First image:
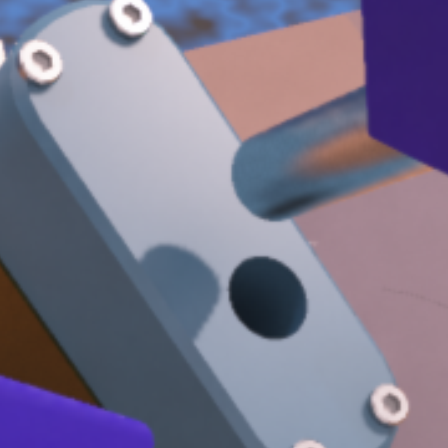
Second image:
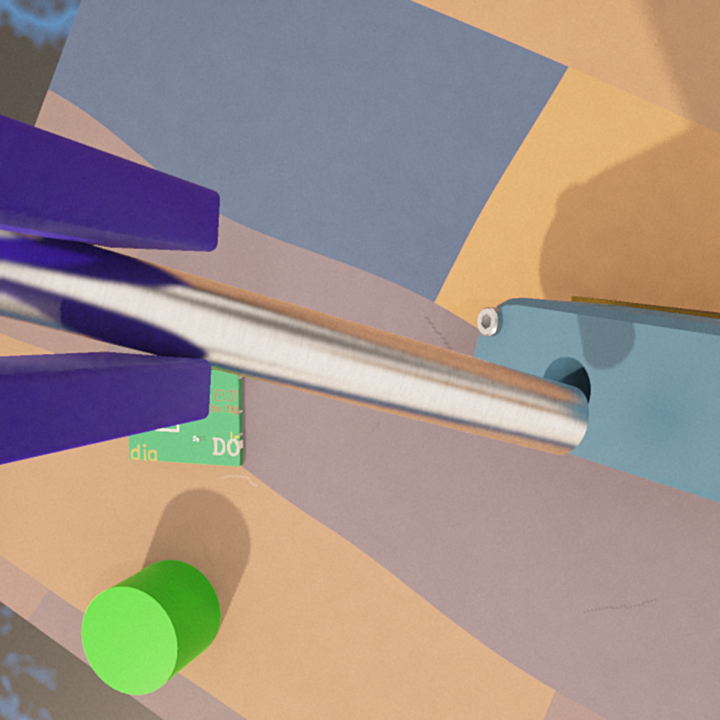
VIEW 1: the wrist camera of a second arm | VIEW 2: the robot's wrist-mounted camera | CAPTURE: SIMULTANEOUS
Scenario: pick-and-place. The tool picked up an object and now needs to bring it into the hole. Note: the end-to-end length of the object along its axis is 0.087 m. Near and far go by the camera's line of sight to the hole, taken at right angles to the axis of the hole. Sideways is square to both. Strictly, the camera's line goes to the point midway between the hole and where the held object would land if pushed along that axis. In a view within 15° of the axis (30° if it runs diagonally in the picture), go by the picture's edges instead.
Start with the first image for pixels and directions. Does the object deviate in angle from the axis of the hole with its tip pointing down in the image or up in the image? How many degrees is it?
up, 8°
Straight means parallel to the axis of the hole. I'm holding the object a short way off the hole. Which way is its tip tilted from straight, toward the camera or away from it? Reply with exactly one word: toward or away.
away
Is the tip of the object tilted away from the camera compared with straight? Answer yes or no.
yes
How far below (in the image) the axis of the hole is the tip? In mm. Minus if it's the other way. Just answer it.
-11.2
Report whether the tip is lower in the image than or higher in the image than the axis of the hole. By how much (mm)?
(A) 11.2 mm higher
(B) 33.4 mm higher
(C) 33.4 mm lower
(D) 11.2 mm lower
A
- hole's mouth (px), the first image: (268, 297)
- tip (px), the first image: (272, 176)
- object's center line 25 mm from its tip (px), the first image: (350, 145)
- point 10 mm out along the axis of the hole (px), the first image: (300, 271)
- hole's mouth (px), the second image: (565, 389)
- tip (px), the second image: (564, 420)
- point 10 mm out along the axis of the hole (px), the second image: (525, 389)
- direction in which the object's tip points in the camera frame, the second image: [0.87, 0.24, 0.43]
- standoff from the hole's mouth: 12.4 mm
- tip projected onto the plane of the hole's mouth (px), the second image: (615, 418)
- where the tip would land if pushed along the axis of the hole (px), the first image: (233, 213)
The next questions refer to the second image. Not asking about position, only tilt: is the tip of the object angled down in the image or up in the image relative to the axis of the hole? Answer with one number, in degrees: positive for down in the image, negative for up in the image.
13
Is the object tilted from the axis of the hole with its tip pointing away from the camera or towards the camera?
towards
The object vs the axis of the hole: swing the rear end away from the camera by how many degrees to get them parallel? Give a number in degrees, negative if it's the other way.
-8
